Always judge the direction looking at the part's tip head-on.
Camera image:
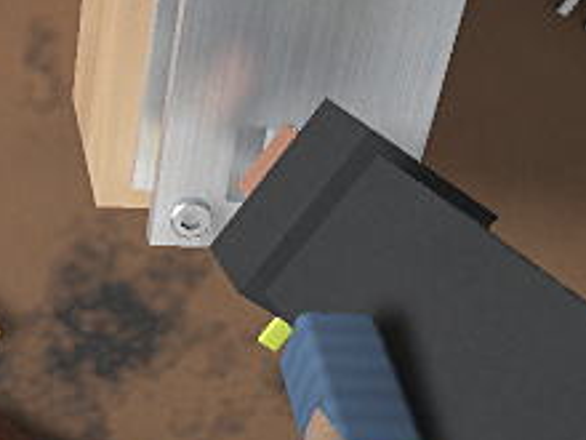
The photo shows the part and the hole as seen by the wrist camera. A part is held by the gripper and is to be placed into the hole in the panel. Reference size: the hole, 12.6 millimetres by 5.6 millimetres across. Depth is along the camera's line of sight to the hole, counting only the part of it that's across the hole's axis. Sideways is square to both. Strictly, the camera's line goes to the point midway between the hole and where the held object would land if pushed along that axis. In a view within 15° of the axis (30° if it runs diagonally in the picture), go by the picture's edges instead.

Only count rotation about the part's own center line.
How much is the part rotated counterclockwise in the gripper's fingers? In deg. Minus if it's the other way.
30

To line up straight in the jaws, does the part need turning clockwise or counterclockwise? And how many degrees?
Clockwise, 30°
